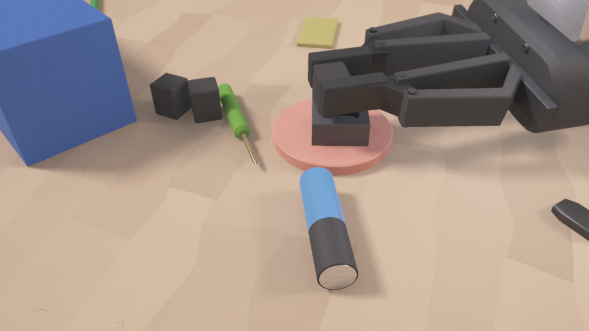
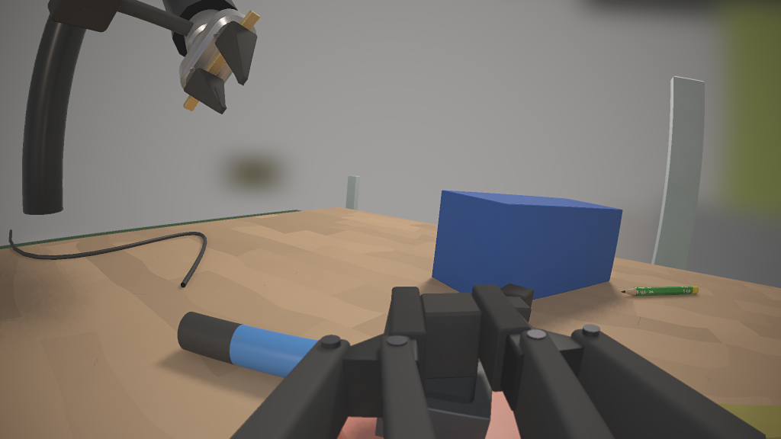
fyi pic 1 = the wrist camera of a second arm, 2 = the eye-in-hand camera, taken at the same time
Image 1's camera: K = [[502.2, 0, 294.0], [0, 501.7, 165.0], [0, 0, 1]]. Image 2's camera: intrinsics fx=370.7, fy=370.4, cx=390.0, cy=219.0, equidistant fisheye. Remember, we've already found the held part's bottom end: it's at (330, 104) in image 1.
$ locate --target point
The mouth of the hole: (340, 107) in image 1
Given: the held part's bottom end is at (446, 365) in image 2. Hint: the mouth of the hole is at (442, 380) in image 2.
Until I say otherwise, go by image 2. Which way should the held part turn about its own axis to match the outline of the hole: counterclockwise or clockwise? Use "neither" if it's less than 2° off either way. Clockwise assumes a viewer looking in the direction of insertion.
Clockwise
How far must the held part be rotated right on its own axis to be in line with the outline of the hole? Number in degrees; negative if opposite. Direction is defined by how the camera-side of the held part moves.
-14
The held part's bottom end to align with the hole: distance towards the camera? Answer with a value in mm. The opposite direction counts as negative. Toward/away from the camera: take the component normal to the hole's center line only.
5.9
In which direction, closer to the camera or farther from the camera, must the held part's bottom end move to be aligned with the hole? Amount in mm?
5.9 mm closer
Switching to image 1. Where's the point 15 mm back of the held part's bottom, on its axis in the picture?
(331, 83)
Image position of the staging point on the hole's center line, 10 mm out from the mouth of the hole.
(340, 93)
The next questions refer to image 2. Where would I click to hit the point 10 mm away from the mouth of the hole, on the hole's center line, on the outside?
(447, 354)
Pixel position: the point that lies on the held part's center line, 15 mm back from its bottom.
(448, 325)
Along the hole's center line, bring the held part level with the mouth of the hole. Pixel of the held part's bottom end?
(445, 371)
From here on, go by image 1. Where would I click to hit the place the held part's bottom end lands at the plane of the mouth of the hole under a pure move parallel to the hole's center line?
(330, 107)
